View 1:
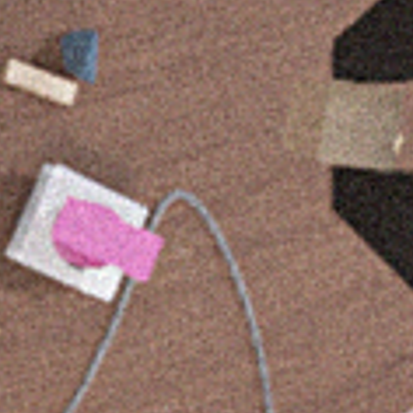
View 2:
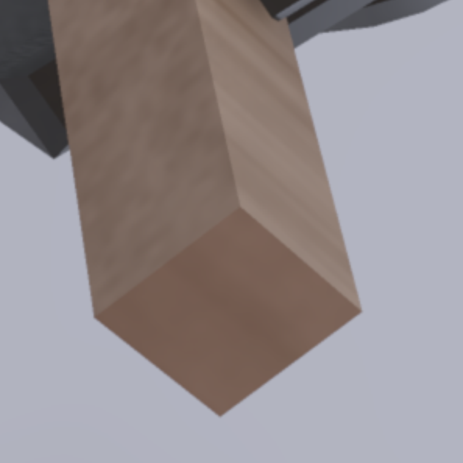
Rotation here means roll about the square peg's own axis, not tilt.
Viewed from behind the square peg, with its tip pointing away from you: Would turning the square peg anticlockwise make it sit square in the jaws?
Yes
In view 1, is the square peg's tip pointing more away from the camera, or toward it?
Away
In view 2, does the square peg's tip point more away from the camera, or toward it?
Toward
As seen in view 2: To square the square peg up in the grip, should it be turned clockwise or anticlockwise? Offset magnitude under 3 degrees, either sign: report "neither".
Clockwise
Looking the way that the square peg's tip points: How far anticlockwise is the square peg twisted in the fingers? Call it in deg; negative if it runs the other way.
-7
